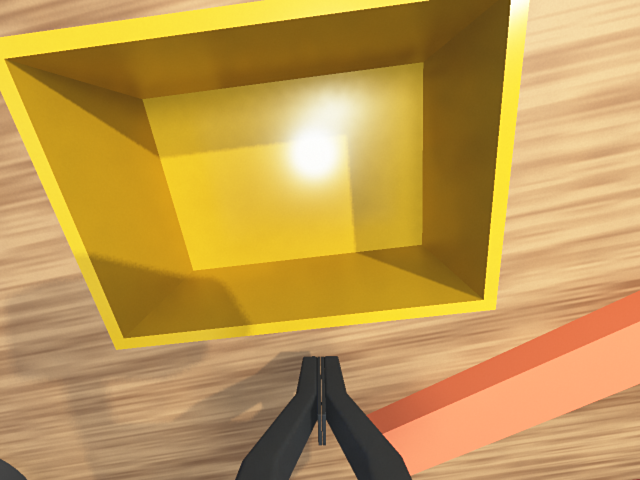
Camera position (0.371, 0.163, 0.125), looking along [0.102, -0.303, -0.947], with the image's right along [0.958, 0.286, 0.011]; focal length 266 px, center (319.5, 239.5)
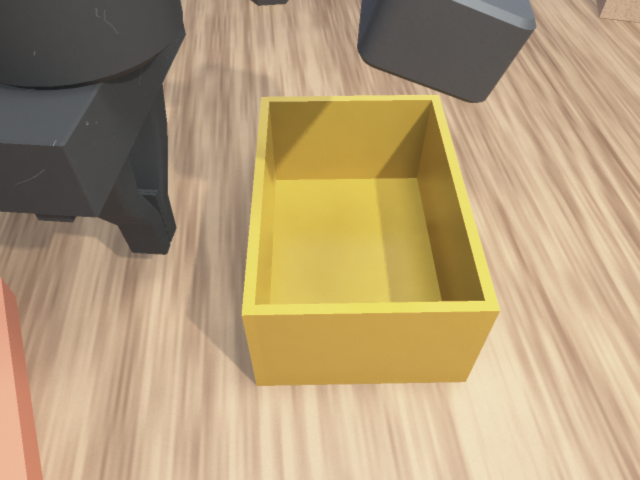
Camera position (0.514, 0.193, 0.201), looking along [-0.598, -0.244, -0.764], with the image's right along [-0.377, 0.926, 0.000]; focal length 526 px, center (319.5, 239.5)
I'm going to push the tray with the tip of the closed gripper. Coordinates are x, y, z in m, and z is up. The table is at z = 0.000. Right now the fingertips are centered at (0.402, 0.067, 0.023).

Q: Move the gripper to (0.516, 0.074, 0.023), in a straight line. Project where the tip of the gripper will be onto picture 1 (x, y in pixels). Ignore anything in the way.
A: (535, 407)

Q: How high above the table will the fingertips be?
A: 0.023 m

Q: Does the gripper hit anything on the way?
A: No
